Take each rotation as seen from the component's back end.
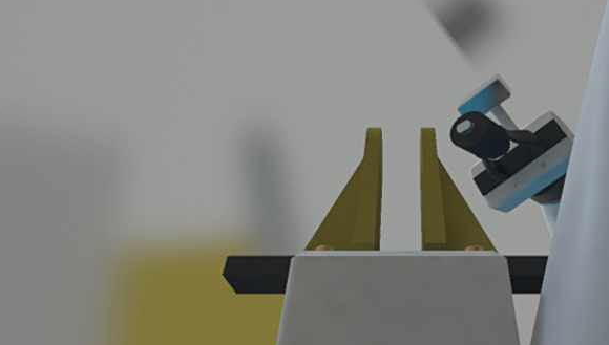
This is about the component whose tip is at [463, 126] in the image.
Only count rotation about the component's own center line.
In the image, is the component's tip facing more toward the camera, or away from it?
Toward
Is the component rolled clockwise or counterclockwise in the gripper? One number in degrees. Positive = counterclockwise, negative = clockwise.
10
